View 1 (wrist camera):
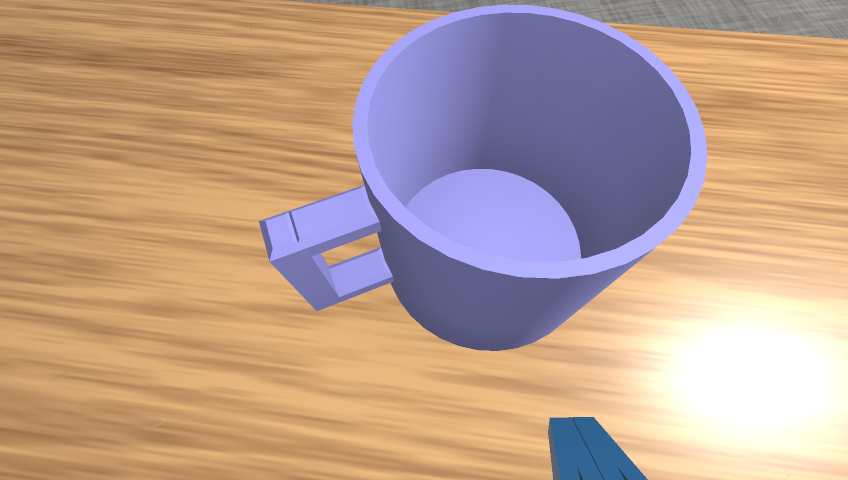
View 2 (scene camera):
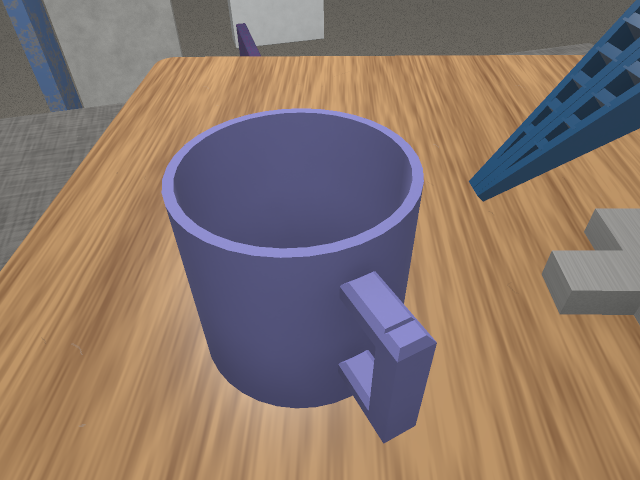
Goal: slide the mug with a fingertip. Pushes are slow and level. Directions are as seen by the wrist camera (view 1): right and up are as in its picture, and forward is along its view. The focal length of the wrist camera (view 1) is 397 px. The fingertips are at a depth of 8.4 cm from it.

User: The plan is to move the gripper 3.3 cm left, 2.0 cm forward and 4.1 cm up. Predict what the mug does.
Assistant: It slides, and turns clockwise by about 20° (seen from above).

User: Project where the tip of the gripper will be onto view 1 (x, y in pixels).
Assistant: (415, 233)

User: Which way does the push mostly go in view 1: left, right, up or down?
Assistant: up

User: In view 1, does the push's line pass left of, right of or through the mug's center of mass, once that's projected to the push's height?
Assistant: Left of it
